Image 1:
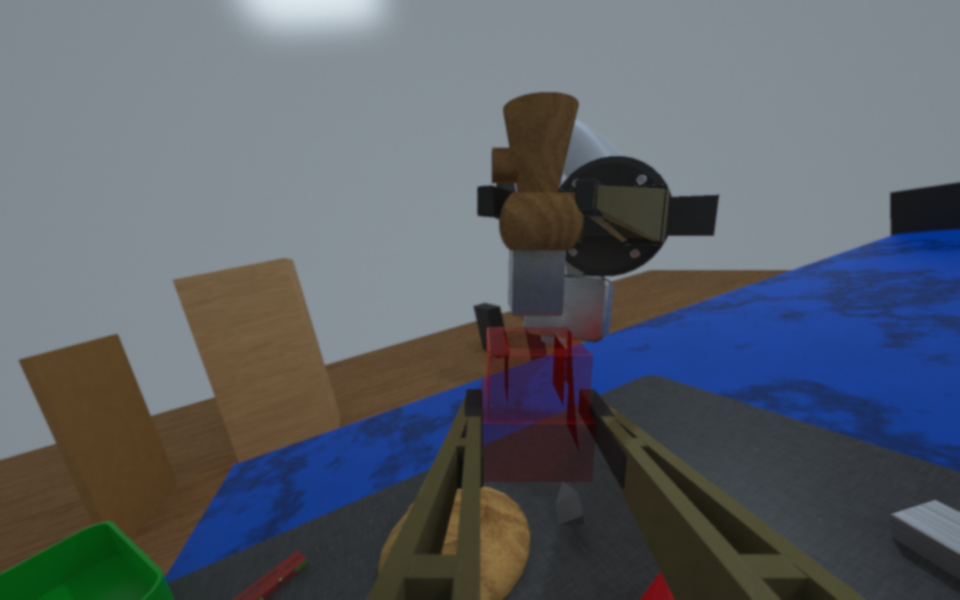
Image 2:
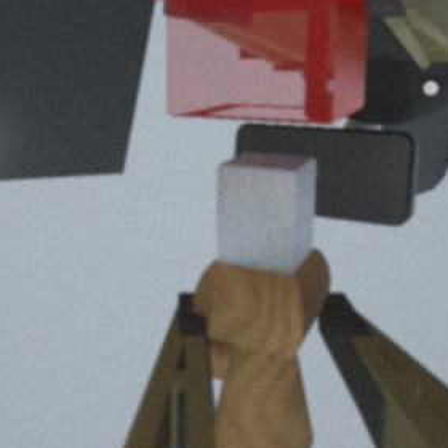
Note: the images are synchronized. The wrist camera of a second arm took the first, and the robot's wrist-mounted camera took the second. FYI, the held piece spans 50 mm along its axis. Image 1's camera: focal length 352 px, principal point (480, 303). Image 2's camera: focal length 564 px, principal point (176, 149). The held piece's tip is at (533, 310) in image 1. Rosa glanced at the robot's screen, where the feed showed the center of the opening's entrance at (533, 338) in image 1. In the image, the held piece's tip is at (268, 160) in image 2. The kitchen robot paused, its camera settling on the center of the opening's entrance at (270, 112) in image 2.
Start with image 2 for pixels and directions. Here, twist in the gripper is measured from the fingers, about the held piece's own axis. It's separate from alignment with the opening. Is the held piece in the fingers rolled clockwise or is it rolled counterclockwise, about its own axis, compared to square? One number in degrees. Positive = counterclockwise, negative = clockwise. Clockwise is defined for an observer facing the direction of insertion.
27
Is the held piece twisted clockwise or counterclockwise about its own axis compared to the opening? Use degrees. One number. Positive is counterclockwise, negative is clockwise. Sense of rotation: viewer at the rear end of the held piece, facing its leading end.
0
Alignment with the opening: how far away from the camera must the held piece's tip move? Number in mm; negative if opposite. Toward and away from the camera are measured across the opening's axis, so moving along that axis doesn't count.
-0.1
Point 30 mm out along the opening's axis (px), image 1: (536, 228)
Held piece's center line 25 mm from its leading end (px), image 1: (536, 215)
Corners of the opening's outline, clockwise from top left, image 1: (505, 331), (554, 331), (566, 347), (508, 347)
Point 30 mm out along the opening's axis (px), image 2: (266, 285)
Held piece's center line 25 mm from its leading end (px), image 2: (264, 301)
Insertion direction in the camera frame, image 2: [0.00, -0.99, -0.17]
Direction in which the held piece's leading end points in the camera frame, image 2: [0.00, -0.99, -0.17]
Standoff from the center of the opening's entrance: 8.1 mm
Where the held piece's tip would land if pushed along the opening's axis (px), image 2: (269, 112)
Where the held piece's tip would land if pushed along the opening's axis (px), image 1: (532, 338)
